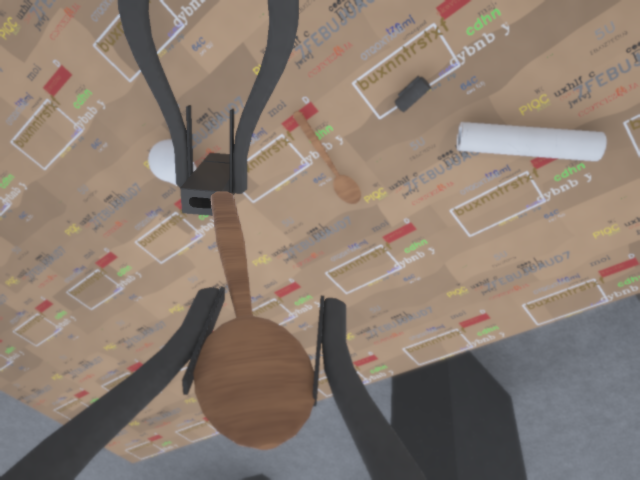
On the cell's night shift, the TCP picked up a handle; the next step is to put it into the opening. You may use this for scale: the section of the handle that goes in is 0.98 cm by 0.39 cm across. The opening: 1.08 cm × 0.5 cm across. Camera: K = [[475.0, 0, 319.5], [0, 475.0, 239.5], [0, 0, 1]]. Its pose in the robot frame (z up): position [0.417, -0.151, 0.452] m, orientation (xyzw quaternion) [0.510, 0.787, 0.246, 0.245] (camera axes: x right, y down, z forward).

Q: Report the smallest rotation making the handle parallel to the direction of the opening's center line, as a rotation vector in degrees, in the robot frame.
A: [16, 5, 4]

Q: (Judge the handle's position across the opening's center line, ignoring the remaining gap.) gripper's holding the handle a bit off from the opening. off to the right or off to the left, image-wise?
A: to the right

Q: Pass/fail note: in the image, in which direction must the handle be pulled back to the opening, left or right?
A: Left

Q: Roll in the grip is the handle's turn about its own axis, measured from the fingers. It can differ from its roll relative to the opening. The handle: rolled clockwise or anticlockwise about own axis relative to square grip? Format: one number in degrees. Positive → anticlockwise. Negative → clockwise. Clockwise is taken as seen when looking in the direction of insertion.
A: 0

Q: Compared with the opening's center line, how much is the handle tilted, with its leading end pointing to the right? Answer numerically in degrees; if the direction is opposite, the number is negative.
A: -17

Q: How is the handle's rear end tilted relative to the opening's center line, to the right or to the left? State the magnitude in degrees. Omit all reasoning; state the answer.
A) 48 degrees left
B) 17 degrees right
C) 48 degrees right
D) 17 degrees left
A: B

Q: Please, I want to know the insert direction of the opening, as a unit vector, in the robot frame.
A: [0.23, 0.00, -0.97]

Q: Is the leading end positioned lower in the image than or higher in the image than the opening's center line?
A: Higher

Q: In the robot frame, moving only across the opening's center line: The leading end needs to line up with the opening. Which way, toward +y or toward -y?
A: -y

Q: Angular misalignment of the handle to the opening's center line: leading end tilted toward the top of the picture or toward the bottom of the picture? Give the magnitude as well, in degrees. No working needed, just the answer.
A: Up, 2 degrees
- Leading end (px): (221, 194)
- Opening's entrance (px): (201, 202)
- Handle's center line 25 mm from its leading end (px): (226, 219)
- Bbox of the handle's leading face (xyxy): [214, 191, 228, 196]
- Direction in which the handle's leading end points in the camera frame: [-0.25, -0.47, 0.84]

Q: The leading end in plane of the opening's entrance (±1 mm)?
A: Yes
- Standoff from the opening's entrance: 0.1 cm
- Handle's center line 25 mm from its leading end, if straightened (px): (206, 219)
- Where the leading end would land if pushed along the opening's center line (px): (222, 193)
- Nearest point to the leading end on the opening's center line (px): (200, 203)
